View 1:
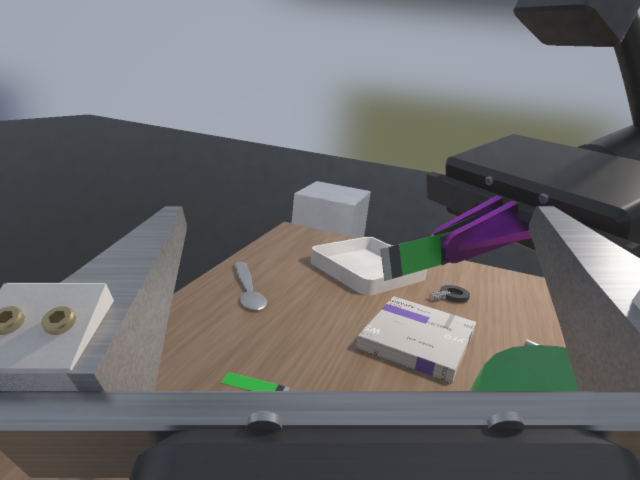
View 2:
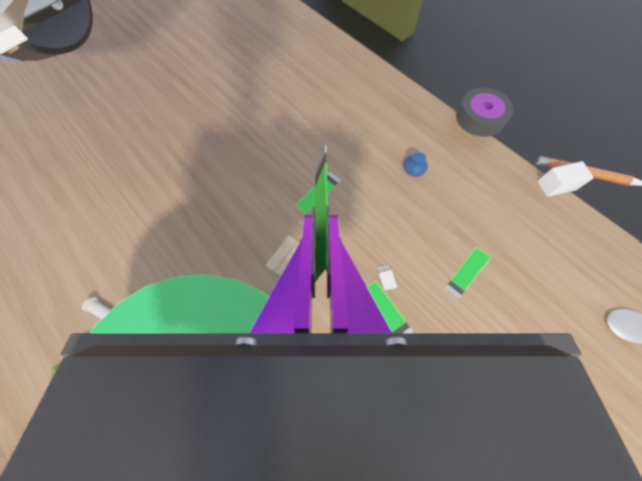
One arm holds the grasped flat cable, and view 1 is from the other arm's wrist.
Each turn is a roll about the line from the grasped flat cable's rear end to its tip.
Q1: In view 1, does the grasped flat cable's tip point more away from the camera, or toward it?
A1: Toward

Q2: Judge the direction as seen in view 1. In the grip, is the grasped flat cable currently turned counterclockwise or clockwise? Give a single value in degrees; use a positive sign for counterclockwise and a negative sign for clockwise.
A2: +16.3
